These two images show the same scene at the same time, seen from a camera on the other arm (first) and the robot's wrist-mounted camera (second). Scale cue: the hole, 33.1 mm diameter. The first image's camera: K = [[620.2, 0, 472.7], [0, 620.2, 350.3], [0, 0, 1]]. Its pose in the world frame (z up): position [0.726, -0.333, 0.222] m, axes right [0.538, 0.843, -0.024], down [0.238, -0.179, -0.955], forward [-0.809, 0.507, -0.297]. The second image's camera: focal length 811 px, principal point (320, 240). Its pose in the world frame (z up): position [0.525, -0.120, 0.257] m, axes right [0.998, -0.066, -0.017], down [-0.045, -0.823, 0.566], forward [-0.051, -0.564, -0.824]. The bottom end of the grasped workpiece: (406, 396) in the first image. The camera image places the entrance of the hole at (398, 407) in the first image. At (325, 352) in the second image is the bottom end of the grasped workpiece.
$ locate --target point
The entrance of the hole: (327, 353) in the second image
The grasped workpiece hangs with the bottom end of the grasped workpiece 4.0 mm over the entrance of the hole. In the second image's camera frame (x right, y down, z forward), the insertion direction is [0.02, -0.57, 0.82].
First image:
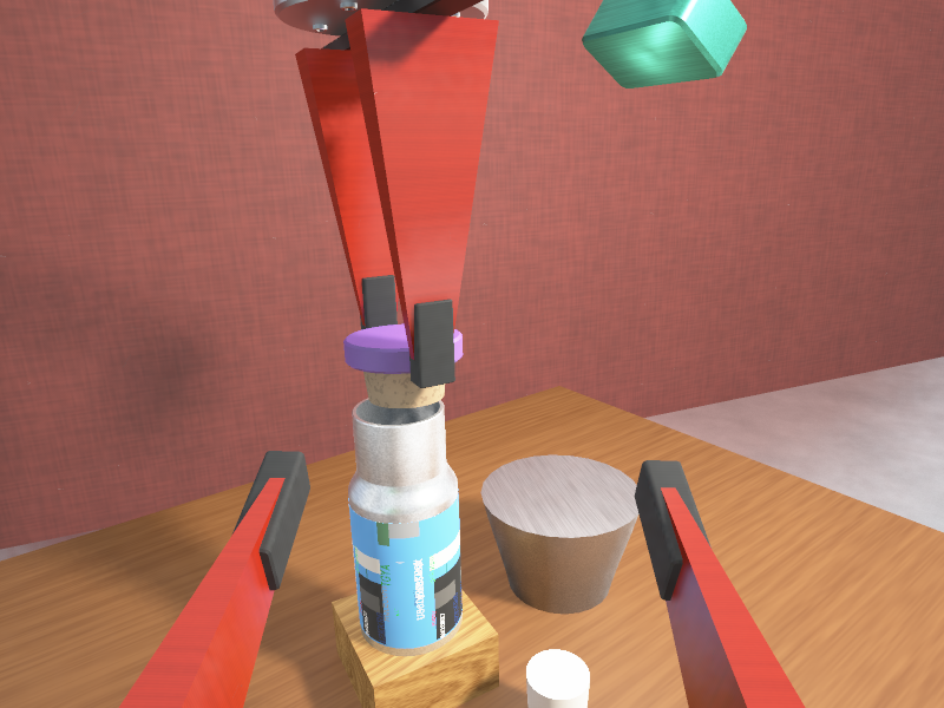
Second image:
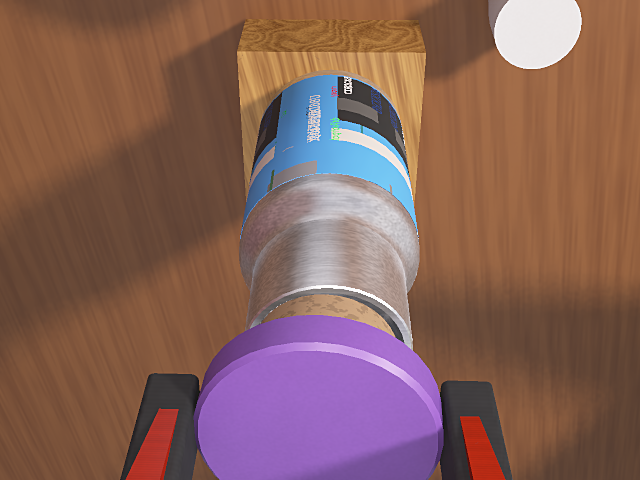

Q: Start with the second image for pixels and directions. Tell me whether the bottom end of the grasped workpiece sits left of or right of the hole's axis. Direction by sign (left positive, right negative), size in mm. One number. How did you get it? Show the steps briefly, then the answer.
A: Leading end at (325, 352), hole at (327, 353)
Gap along the axis ≈ 4.0 mm
Pushed straight in, it lands at (325, 339)
Its miss has a component of 2.1 px left
Scale that way ≈ 4.71 px/mm
Offset = 2.1 / 4.71 = 0.4 mm
So: 0.4

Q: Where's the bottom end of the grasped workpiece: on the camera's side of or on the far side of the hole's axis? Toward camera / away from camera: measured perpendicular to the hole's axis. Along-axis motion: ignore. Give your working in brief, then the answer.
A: The second image: leading end at (325, 352), hole at (327, 353)
The first image: leading end at (406, 396), hole at (398, 407)
Let g be the gap along the axis, d the offset away from the second image's camera, and s the offset to the right in the second image
s ≈ -0.4 mm
In the second image it looks -0.3 mm out along the axis: 0.68 g + 0.74 d = -0.3
In the first image it looks 4.4 mm out along the axis: 0.93 g - 0.13 d - 0.35 s = 4.4
Solving: g = 4.0 mm, d = -4.1 mm
So: camera's side

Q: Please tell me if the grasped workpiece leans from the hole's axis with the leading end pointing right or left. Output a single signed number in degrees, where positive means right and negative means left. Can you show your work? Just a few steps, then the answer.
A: Leading end at (325, 352)
20 mm back along its center line: (318, 423)
If it were straight, that would be at (324, 425)
The difference has a component of 5.7 px left
At about 5.37 px/mm, that's 5.7 / 5.37 = 1.1 mm
Its back end leans asin(1.1 / 20) = 3° that way, so its leading end points right
So: 3

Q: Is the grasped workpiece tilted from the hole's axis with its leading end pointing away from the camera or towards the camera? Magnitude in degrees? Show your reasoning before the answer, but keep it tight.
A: Leading end at (325, 352)
20 mm back along its center line: (318, 423)
If it were straight, that would be at (324, 425)
The difference has a component of 1.8 px towards the camera
At about 3.73 px/mm, that's 1.8 / 3.73 = 0.5 mm
Its back end leans asin(0.5 / 20) = 1° that way, so its leading end points away from the camera
So: 1 deg away
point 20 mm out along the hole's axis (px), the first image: (395, 359)
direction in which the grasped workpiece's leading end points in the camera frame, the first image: [0.03, 0.97, 0.24]
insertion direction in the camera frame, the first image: [0.02, 0.95, 0.30]
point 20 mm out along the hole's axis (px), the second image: (326, 424)
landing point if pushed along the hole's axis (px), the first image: (407, 405)

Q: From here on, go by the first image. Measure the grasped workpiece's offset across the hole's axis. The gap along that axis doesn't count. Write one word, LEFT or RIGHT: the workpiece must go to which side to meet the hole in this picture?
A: LEFT

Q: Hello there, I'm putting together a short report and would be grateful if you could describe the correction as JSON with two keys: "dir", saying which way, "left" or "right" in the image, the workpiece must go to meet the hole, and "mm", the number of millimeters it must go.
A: {"dir": "left", "mm": 3.6}
